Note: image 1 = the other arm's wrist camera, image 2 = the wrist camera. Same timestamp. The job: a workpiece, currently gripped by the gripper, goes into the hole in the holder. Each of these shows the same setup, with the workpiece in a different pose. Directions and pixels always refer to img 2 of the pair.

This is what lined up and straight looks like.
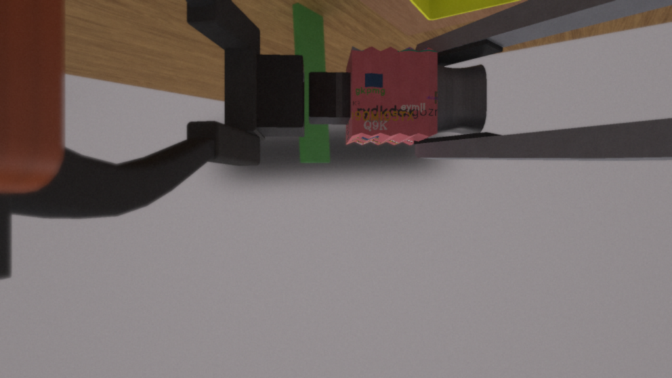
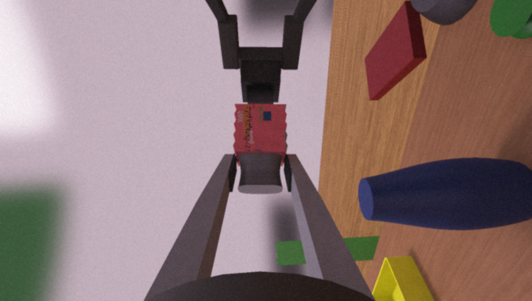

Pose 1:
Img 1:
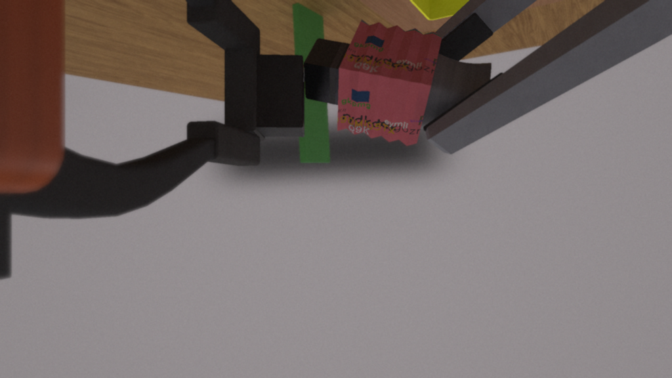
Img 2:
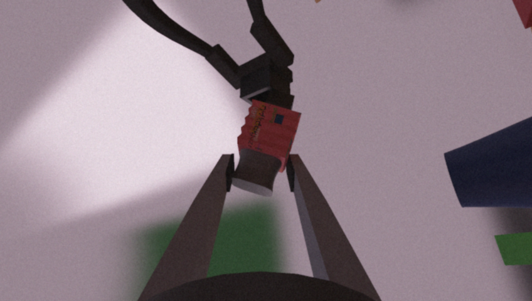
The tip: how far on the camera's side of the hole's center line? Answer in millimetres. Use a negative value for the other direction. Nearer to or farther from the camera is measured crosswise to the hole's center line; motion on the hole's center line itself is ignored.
+5

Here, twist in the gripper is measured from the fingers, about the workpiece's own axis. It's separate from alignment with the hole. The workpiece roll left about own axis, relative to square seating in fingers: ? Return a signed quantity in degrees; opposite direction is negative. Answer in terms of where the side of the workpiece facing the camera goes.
0

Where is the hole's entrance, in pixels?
(265, 100)

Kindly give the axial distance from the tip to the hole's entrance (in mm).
3 mm

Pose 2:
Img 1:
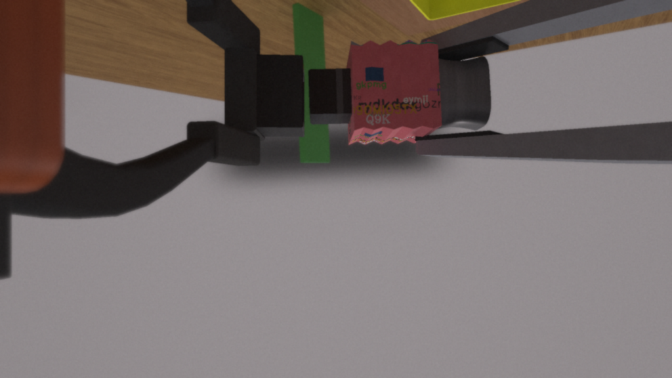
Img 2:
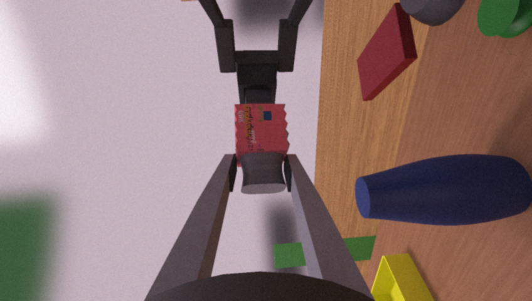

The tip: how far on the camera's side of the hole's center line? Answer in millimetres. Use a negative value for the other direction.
+2

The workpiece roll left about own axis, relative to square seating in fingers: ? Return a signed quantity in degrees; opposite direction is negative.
-4

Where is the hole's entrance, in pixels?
(257, 95)

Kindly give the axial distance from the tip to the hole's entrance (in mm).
2 mm
